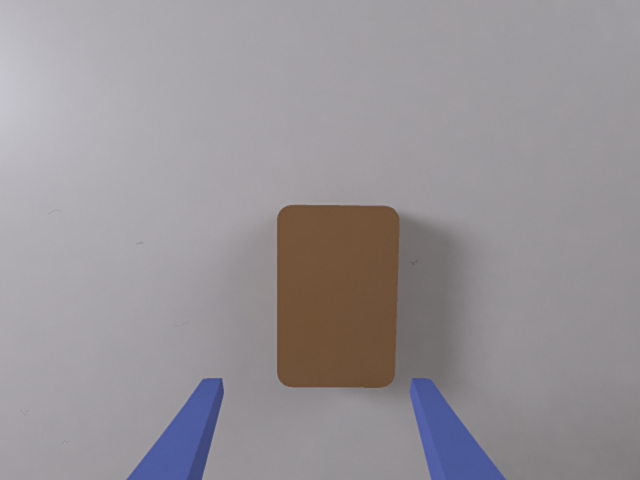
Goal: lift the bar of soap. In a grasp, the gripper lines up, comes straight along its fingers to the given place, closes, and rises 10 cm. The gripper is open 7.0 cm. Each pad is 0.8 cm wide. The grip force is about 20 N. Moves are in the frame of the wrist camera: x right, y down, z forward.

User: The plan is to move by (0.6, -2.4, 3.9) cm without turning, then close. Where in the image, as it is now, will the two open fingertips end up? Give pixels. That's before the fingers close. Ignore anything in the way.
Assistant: (257, 303) and (402, 303)

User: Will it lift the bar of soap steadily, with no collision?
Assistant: Yes.

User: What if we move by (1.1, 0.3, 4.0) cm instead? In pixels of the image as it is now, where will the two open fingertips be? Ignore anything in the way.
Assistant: (267, 359) and (412, 359)

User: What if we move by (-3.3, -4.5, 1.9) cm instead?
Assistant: (157, 261) and (321, 262)

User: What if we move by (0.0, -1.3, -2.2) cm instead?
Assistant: (204, 370) and (427, 370)
